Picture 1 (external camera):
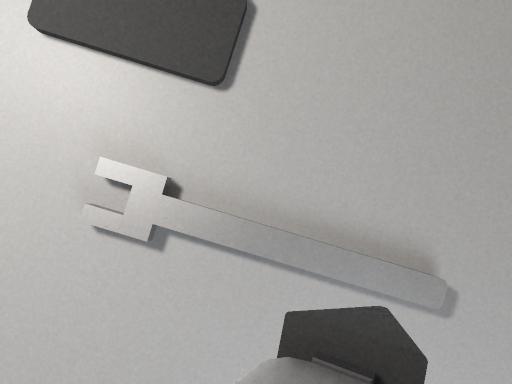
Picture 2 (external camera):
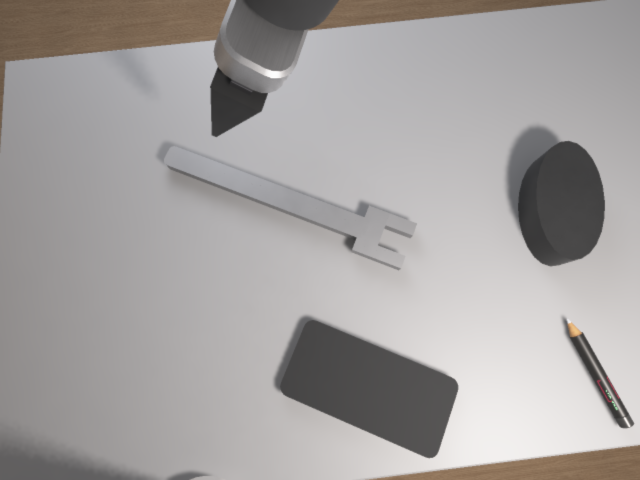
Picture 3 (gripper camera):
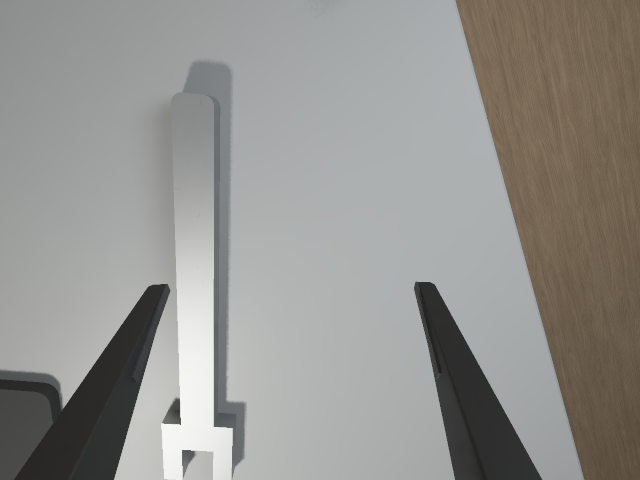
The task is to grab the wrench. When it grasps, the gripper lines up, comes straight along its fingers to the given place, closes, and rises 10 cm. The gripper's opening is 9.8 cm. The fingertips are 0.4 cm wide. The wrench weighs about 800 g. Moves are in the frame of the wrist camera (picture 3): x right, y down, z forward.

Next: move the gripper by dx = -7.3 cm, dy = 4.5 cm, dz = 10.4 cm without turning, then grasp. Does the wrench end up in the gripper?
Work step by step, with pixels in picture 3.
Open fingertips: [123, 334] and [268, 333]
Their height above the table: 1.0 cm
Way in: clear.
The fingers overlap it by 0.6 cm from their tips.
Width at the pads: 2.4 cm
Once gripped, the pads press on it about 5° from head-on.
Weight: about 800 g
Center of mass: [198, 333]
The pads can hold that.
Answer: Yes

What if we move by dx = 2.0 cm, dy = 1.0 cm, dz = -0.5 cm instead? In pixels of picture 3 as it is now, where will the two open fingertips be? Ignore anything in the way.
[215, 315] and [468, 312]

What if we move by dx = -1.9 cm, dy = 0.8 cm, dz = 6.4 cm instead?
[180, 287] and [352, 286]

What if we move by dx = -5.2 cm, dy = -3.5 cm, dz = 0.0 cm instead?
[38, 198] and [284, 196]

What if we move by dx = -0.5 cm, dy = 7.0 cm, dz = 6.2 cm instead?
[203, 396] and [377, 394]

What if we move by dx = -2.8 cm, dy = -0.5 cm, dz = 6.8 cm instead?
[167, 263] and [336, 262]

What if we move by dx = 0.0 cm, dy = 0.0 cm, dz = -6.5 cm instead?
[53, 323] and [486, 319]

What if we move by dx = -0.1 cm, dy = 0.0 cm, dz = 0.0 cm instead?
[166, 286] and [412, 284]

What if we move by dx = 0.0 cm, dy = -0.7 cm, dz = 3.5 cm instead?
[197, 263] and [396, 262]
